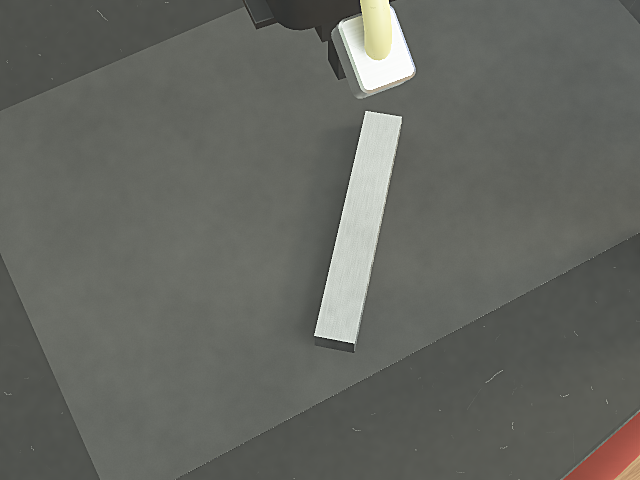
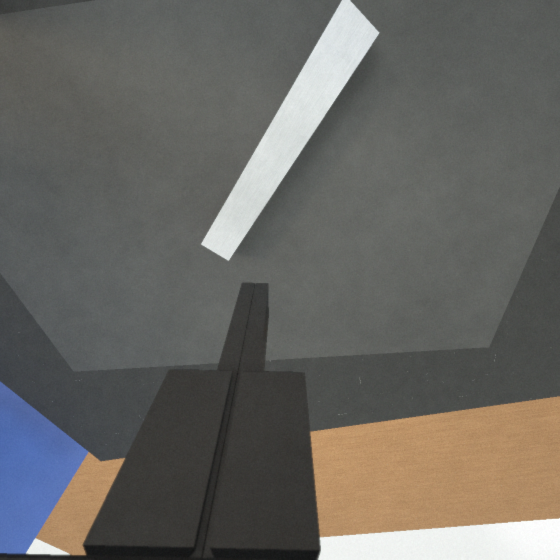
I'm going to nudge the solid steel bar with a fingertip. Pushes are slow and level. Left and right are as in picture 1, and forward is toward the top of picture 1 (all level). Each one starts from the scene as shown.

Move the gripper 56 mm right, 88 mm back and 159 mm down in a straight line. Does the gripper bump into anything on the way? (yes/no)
yes

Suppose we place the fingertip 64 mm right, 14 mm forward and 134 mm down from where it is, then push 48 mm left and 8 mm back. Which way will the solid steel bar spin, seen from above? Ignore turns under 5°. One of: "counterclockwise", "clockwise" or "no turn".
counterclockwise
